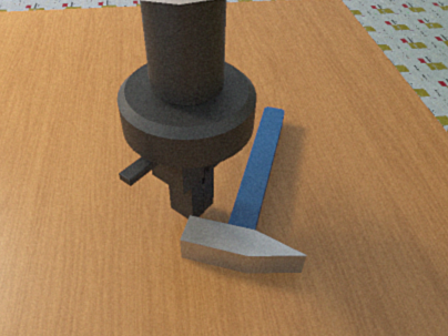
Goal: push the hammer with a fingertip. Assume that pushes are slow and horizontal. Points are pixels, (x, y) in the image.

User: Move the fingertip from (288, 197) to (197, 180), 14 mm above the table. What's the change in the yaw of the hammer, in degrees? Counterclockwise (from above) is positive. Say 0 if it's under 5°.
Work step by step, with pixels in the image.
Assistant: In the image, it goes mostly left.
The center of mass is at (235, 237).
The push's line passes above the center of mass.
Pushing left, above the center of mass, turns it counterclockwise.
Answer: 58
